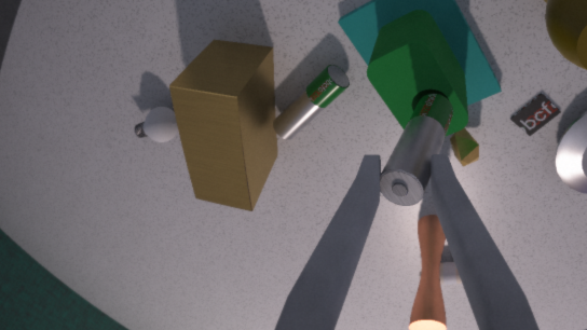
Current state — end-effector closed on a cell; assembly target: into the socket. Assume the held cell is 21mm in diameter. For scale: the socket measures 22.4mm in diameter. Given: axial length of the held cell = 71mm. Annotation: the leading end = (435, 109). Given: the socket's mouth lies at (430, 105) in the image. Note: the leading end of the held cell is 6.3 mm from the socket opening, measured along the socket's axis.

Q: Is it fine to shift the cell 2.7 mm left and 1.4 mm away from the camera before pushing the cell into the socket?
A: Not yet. Tilt the cell's back end 12 degrees right and 4 degrees away from the camera, pivoting on its leading end. Then make that move, and guide it straight in.
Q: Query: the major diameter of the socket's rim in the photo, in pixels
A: 38 px
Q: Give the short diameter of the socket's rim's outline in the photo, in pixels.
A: 32 px
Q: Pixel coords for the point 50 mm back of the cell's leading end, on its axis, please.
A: (412, 161)
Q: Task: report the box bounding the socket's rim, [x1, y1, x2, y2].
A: [411, 89, 450, 121]
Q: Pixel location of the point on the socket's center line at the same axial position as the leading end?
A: (430, 111)
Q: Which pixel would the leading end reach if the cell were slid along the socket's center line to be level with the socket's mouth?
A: (435, 103)
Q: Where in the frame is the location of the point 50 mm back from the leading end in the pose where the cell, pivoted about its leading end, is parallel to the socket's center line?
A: (433, 169)
